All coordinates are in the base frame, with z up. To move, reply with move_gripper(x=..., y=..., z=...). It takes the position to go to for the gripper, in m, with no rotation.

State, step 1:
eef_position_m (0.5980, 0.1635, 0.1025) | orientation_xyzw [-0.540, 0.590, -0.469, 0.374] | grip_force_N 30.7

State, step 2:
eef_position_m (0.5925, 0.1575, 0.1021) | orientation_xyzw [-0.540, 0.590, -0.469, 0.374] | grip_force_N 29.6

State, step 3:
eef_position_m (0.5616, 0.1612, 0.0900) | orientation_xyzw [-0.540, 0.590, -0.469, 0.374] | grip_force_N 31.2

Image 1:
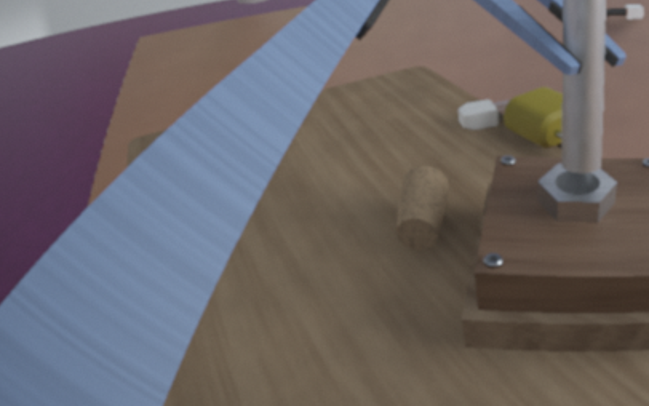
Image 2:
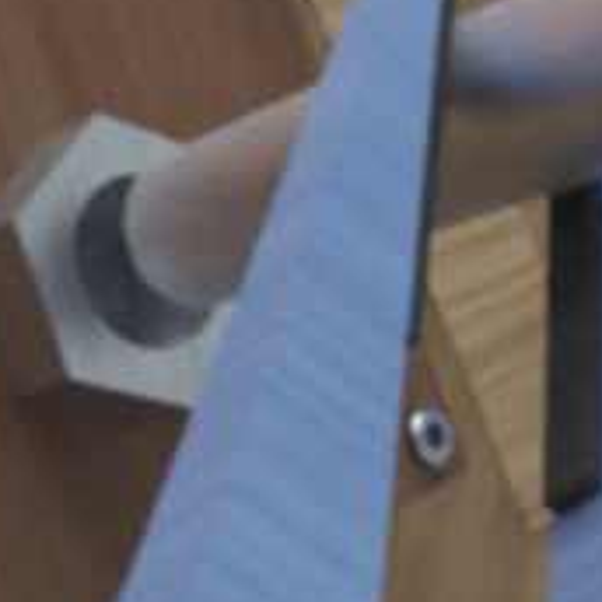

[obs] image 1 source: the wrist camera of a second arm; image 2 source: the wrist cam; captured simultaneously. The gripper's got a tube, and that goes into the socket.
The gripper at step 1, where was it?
(0.5980, 0.1635, 0.1025)

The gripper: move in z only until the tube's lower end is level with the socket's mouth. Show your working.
Now at (0.5616, 0.1612, 0.0900)
Move by (0.0000, 0.0000, -0.0075)
x: 0.5616 + 0.0000 = 0.5616
y: 0.1612 + 0.0000 = 0.1612
z: 0.0900 - 0.0075 = 0.0825
Answer: move_gripper(x=0.5616, y=0.1612, z=0.0825)

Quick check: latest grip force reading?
31.2 N

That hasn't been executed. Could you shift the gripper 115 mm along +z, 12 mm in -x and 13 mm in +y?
move_gripper(x=0.5496, y=0.1742, z=0.2050)
